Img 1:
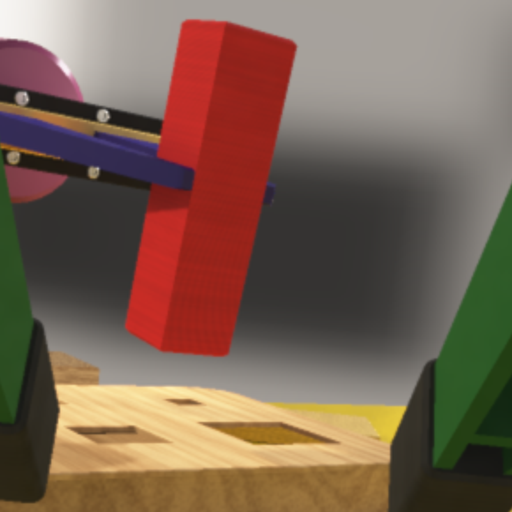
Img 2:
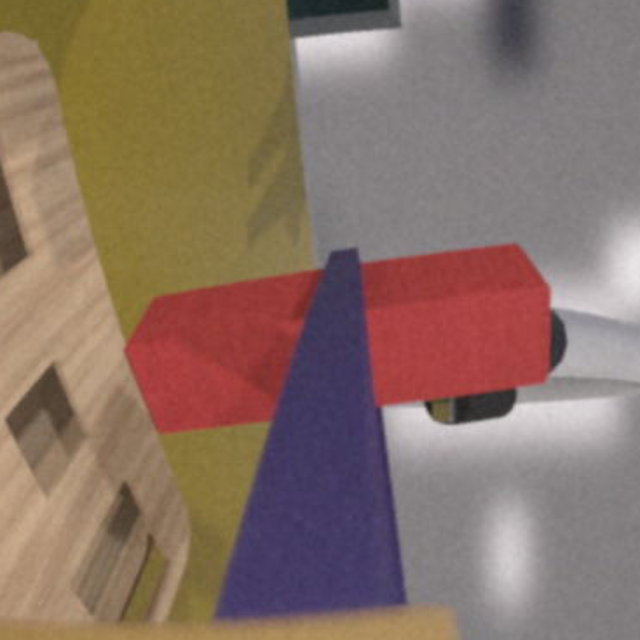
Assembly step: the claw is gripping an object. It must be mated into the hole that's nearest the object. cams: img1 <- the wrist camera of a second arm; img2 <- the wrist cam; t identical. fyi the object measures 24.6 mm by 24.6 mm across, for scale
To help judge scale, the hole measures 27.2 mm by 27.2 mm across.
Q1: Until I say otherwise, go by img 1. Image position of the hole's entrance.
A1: [117, 434]
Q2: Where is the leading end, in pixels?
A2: [175, 344]
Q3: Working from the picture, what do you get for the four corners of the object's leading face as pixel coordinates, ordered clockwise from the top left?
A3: [129, 332], [188, 338], [222, 357], [161, 351]
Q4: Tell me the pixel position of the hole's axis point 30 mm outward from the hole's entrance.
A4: [125, 342]
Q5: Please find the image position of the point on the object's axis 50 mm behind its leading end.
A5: [208, 182]
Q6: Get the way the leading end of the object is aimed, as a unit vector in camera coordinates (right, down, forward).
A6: [-0.20, 0.91, 0.35]
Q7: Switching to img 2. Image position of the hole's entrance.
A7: [50, 428]
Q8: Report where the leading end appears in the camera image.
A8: [151, 364]
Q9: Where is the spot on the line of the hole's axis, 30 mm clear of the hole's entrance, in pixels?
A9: [147, 430]
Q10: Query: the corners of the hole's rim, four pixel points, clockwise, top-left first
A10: [56, 357], [89, 435], [47, 501], [4, 419]
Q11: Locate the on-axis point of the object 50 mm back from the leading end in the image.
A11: [354, 334]
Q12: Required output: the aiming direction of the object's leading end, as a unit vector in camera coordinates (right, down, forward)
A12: [-0.99, 0.14, 0.03]
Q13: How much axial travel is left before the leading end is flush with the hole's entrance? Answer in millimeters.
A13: 31.0 mm
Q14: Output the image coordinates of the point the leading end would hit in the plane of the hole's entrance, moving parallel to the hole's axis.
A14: [52, 367]
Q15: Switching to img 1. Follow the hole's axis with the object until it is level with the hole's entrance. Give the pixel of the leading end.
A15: [166, 440]
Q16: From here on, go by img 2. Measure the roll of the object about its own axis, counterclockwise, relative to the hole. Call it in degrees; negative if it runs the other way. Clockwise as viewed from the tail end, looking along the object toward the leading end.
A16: 0
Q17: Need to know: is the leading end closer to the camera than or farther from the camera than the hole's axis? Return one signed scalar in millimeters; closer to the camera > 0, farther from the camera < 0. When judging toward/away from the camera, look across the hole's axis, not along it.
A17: -0.8
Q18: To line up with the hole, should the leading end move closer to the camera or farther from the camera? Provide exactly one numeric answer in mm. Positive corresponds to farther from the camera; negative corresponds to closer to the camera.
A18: -0.8
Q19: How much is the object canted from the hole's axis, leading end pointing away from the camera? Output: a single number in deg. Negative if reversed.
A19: -5
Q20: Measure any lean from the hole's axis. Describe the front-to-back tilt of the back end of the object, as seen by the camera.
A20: Leaning away from the camera
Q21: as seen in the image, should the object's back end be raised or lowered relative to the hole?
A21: it should be lowered.
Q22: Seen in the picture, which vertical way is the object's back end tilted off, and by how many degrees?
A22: Up, 7°
